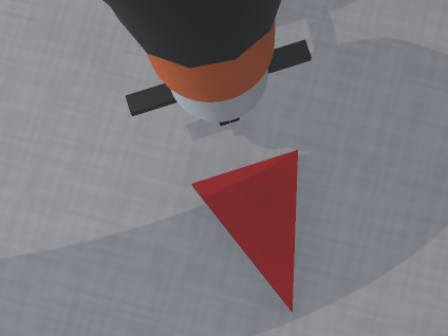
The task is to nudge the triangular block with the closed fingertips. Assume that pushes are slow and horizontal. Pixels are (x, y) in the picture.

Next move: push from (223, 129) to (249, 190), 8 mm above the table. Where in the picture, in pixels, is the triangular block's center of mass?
(260, 215)

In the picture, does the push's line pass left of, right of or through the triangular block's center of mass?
Through it

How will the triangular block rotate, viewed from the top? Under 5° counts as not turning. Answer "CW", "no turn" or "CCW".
no turn
